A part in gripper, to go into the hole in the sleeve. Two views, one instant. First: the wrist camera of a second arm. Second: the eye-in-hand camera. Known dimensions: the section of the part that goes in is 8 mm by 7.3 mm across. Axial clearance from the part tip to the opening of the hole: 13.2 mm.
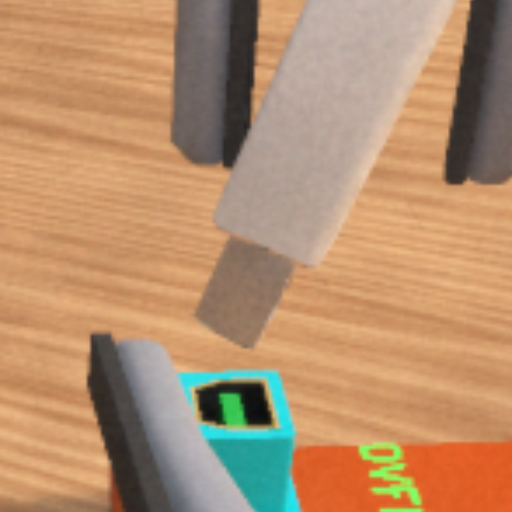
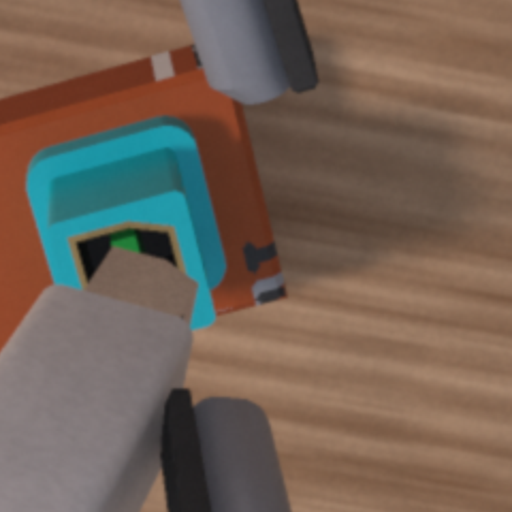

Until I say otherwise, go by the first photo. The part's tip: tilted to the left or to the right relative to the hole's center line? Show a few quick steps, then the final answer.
Tip at (230, 322)
30 mm back along its center line: (350, 68)
If it were straight, that would be at (251, 60)
The difference has a component of 101.2 px to the right
At about 10.93 px/mm, that's 101.2 / 10.93 = 9.3 mm
Its rear end leans asin(9.3 / 30) = 18° that way, so its tip points to the left
So: left
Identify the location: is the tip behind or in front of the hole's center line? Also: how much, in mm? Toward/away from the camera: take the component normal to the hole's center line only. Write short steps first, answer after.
The first photo: tip at (230, 322), hole at (233, 404)
The second photo: tip at (149, 300), hole at (132, 275)
Let g be the gap along the axis, d the offset away from the first photo's camera, and s the offset to the right in the first photo
s ≈ -1.0 mm
In the first photo it looks 8.9 mm out along the axis: 0.8 g + 0.6 d = 8.9
In the second photo it looks 2.1 mm out along the axis: 0.35 g + 0.94 d - 0.03 s = 2.1
Solving: g = 13.1 mm, d = -2.7 mm
So: in front, 2.7 mm
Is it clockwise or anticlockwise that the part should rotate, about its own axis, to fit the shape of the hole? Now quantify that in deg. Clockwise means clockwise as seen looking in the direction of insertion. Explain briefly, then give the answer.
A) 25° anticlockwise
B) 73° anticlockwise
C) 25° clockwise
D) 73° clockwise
Across its tip, its midline runs from (199, 307) to (261, 336)
Matched to the hole, that would run from (198, 314) to (262, 329)
So it's rolled about 25° clockwise
So: A
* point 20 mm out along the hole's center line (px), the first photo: (245, 256)
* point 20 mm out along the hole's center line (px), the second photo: (142, 366)
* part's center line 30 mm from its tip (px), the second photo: (34, 497)
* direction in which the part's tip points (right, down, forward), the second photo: [0.31, -0.52, 0.79]
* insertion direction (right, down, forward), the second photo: [0.01, -0.46, 0.89]
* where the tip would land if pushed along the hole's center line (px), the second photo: (142, 245)
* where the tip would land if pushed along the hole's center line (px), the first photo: (222, 417)
